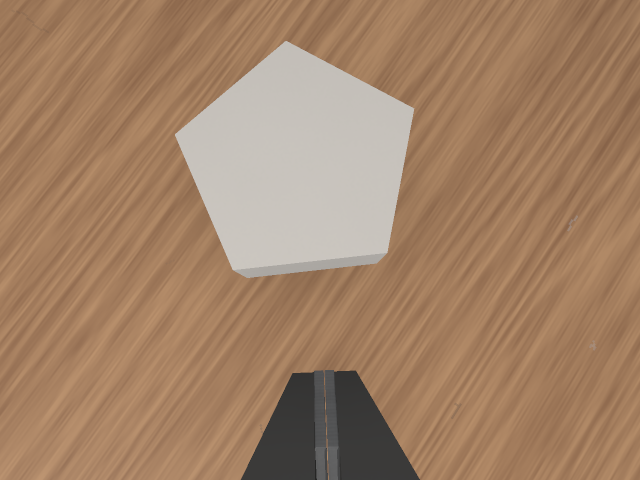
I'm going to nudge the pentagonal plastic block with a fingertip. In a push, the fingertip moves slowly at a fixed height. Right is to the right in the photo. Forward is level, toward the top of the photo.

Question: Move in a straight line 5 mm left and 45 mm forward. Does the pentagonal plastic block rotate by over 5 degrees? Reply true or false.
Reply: false

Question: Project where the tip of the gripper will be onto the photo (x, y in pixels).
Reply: (307, 214)

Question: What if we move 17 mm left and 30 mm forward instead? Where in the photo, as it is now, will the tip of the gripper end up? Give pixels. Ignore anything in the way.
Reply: (262, 268)
